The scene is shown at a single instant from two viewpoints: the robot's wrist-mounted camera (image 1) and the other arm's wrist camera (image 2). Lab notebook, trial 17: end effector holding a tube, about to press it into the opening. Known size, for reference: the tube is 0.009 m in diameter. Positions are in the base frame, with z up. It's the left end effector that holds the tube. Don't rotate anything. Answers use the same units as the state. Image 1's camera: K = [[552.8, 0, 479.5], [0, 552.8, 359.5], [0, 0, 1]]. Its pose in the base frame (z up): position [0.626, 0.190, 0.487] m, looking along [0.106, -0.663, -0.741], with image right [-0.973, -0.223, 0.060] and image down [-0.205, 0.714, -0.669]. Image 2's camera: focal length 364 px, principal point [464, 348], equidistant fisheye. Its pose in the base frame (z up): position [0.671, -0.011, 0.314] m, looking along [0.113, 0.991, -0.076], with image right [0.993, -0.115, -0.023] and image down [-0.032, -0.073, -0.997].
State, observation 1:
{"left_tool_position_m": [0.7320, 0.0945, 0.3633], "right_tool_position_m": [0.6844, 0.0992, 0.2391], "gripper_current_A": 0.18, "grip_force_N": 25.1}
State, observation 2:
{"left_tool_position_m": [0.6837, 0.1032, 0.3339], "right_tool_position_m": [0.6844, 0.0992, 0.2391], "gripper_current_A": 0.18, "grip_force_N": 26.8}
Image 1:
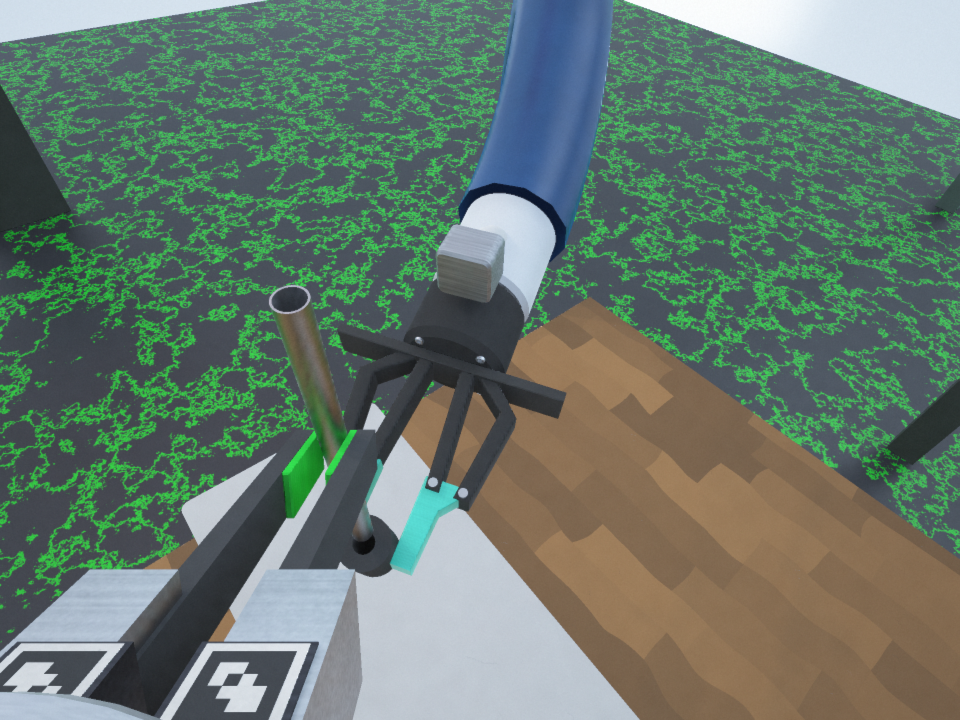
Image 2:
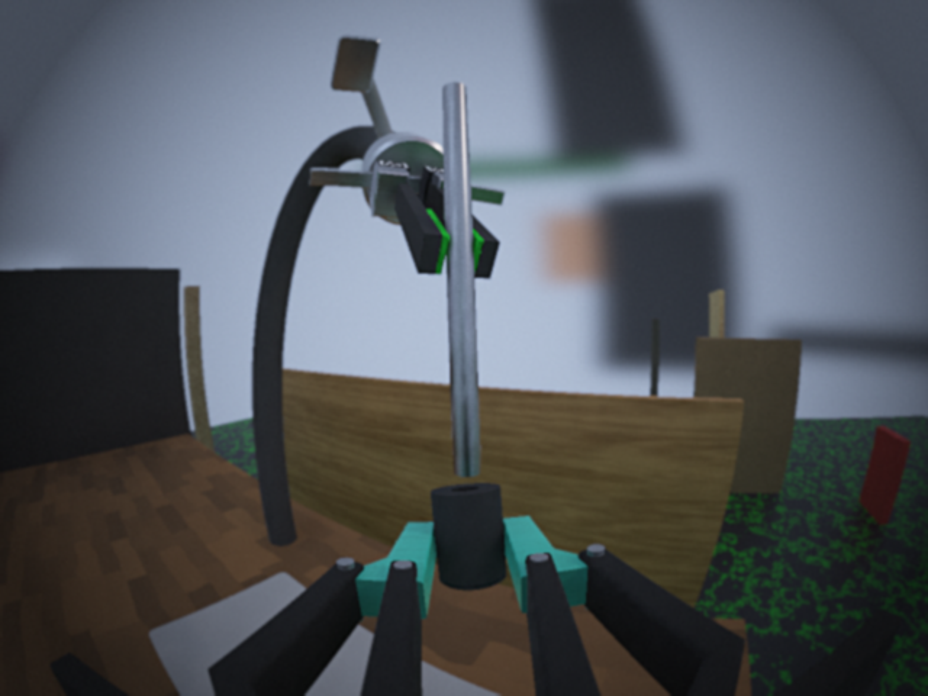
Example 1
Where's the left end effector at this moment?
[0.6837, 0.1032, 0.3339]
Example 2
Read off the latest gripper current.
0.18 A
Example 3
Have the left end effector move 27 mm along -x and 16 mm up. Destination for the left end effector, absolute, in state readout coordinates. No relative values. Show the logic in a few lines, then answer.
Now at [0.6837, 0.1032, 0.3339]
Move by [-0.0270, 0.0000, 0.0160]
x: 0.6837 - 0.0270 = 0.6567
y: 0.1032 + 0.0000 = 0.1032
z: 0.3339 + 0.0160 = 0.3499
Final answer: [0.6567, 0.1032, 0.3499]
